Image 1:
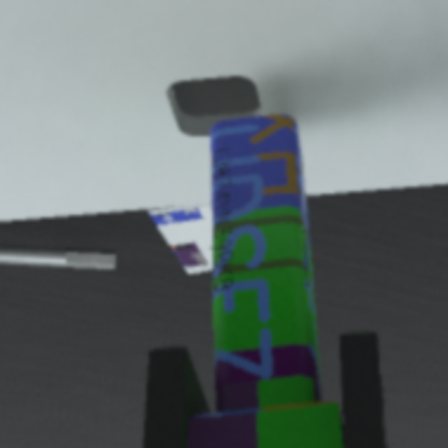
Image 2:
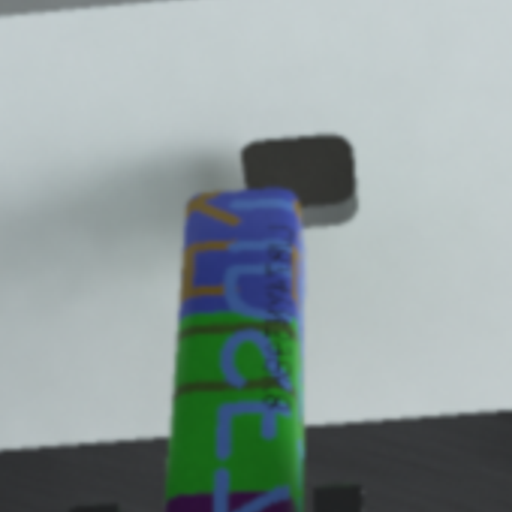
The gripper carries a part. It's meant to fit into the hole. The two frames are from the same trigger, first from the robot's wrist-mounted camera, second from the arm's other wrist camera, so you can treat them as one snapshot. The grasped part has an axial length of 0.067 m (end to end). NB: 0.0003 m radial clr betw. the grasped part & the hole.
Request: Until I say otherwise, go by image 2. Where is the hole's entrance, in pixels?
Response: (299, 184)
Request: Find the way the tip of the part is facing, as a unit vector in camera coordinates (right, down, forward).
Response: [0.01, -0.85, 0.53]
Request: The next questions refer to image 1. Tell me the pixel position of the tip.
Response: (257, 144)
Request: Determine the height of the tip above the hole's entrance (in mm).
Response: 7 mm
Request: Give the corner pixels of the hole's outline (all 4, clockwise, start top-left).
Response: (162, 82), (253, 73), (266, 131), (181, 138)
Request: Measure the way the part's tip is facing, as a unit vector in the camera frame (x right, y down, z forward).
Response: [-0.07, -0.84, 0.54]
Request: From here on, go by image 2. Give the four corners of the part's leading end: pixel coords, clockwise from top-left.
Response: (190, 193), (290, 187), (300, 256), (205, 261)
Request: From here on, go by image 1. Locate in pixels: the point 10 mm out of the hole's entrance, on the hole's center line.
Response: (216, 166)
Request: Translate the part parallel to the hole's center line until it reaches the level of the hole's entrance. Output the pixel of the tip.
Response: (256, 105)
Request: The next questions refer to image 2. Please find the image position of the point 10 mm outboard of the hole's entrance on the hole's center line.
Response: (301, 244)
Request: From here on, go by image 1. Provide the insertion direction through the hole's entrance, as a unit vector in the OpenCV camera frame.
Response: [-0.04, -0.90, 0.44]
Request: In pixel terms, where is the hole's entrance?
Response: (216, 107)
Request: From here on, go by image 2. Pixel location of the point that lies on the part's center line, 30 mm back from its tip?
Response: (237, 460)
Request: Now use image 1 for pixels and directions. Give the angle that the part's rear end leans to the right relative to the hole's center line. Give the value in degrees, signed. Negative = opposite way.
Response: 1
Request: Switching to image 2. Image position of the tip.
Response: (246, 225)
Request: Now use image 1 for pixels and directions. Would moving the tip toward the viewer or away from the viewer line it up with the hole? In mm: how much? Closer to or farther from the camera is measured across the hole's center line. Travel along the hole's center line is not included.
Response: away, 1 mm
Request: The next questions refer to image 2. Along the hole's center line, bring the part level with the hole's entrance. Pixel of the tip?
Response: (246, 185)
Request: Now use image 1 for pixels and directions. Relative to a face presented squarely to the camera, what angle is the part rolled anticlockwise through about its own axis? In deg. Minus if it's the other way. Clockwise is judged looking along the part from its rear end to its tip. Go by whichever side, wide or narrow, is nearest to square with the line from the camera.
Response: 6
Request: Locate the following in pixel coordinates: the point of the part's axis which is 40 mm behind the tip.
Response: (270, 393)
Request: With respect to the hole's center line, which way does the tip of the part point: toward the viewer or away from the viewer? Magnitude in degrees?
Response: away, 7°
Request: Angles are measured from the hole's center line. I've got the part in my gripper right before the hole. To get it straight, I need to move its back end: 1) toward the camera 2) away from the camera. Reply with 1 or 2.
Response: 2
